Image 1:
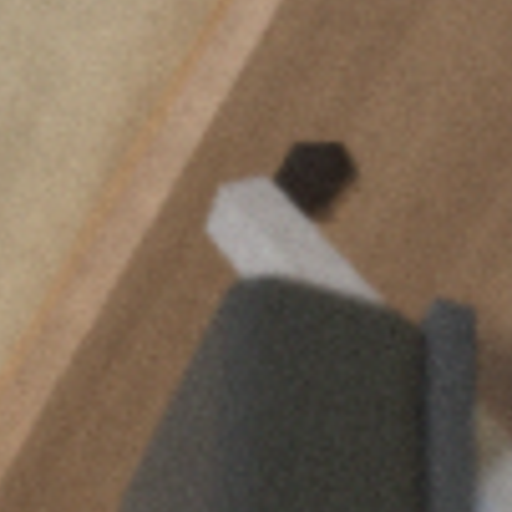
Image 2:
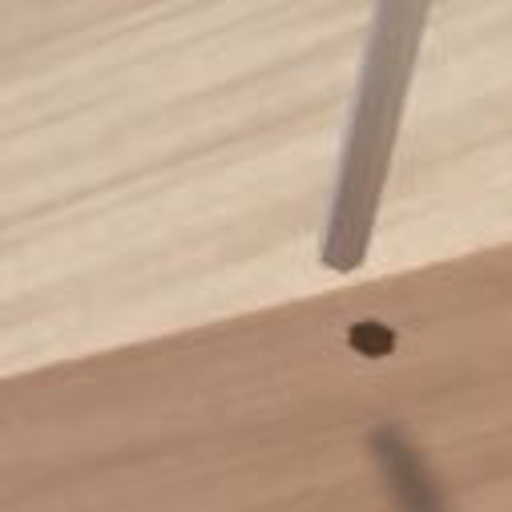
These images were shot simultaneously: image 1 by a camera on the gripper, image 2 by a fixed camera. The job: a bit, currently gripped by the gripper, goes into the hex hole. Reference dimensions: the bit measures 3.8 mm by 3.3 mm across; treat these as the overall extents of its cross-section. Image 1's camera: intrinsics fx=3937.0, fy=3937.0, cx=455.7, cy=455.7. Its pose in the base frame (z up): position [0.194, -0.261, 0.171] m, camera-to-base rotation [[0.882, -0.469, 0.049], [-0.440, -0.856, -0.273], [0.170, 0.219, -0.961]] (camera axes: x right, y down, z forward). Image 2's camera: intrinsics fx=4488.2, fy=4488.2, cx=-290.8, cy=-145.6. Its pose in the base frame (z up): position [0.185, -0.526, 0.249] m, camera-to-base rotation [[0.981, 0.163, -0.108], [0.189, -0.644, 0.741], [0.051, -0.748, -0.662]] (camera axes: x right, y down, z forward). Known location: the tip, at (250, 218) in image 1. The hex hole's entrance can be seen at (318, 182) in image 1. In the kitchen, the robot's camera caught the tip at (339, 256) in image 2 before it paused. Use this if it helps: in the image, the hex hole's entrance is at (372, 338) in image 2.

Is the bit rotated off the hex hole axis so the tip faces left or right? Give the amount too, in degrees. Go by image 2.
1 deg left

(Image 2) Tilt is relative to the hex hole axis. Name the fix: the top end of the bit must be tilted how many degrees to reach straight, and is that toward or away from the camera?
2 degrees away from the camera

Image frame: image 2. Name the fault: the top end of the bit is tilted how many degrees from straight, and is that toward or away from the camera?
2 degrees toward the camera

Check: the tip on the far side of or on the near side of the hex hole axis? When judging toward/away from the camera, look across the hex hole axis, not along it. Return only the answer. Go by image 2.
Far side

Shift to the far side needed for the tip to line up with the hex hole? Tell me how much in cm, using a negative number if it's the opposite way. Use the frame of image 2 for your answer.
-0.11

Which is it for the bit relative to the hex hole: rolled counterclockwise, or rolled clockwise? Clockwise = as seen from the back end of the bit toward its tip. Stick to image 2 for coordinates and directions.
Counterclockwise

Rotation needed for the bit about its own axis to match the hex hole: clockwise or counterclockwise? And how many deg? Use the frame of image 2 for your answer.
12 deg clockwise
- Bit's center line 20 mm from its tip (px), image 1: (336, 319)
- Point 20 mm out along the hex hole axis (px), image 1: (390, 262)
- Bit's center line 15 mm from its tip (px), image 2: (374, 117)
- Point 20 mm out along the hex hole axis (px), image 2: (414, 148)
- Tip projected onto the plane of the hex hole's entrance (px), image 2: (326, 317)
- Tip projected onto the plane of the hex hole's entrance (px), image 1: (231, 193)

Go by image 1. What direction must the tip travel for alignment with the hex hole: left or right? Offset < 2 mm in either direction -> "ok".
Right

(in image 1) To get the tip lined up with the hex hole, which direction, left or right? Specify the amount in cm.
0.37 cm right
